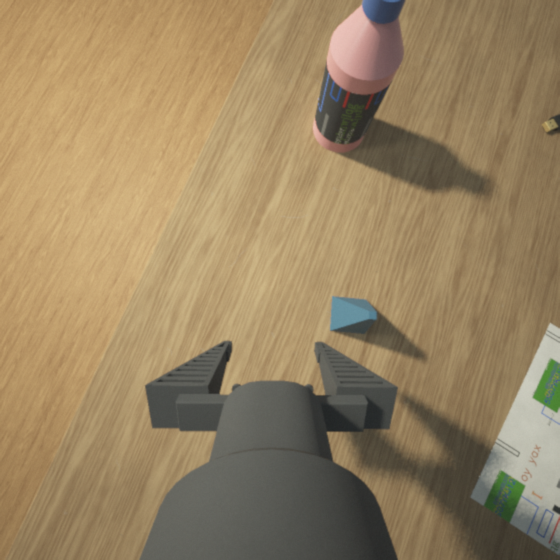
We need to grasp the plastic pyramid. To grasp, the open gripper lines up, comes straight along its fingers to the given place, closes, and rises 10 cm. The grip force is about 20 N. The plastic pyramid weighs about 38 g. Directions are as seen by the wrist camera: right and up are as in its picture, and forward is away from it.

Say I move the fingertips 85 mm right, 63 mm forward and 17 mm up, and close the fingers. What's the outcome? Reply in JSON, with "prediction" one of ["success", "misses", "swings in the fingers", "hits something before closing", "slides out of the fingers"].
{"prediction": "success"}

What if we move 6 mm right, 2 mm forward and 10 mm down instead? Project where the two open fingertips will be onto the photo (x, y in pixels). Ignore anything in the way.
(240, 358) and (321, 359)

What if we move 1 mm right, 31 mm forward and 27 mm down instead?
(240, 367) and (310, 367)

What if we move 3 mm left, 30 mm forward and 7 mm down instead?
(236, 343) and (306, 344)

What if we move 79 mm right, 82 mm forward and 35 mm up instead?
(320, 292) and (376, 293)
